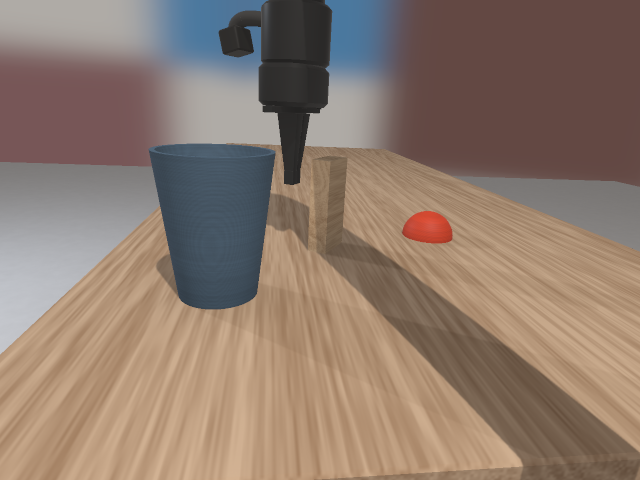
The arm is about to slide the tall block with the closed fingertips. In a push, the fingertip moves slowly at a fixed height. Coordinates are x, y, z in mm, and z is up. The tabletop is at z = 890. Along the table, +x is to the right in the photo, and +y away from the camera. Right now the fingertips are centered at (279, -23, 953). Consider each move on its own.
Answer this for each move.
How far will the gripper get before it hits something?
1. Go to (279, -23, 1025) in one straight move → All the way
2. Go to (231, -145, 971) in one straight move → About 94 mm
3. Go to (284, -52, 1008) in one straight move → All the way
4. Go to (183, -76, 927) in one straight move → All the way
